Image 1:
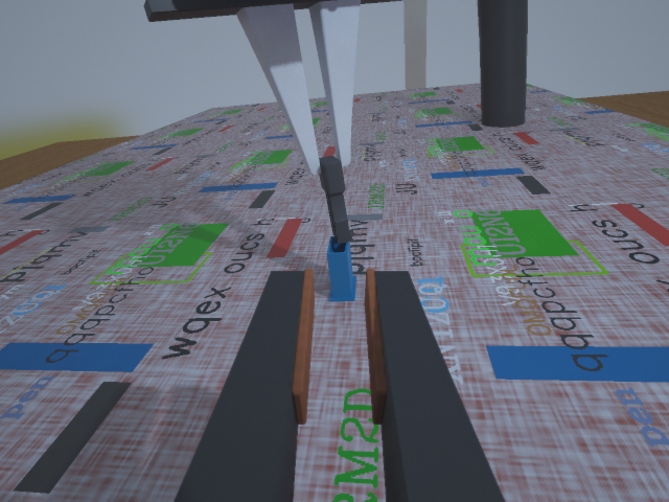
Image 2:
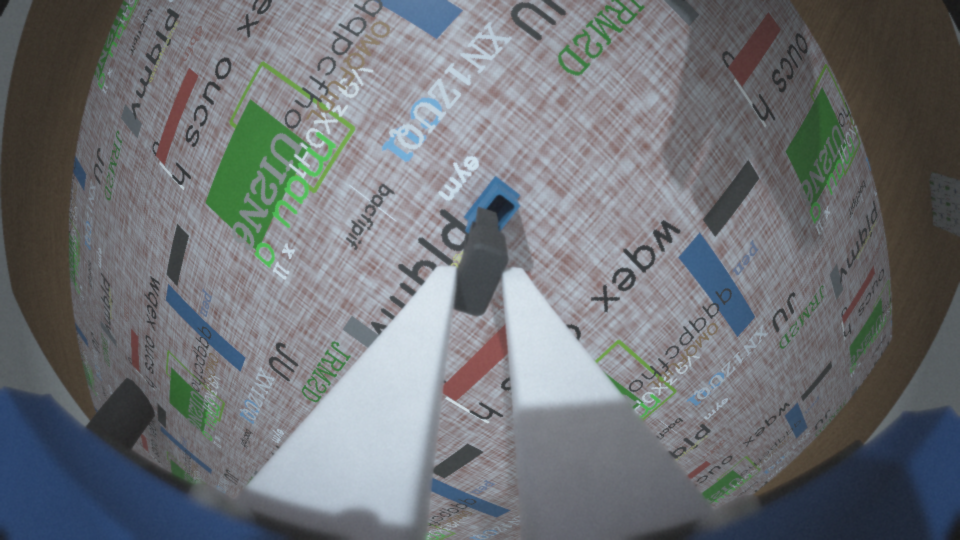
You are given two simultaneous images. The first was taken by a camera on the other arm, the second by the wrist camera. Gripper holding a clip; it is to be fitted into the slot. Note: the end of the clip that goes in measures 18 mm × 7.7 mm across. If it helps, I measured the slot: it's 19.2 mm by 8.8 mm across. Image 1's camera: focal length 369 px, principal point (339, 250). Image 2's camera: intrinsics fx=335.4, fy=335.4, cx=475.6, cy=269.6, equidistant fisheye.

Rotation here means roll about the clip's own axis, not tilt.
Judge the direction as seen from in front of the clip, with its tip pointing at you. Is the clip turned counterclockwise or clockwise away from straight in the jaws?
counterclockwise
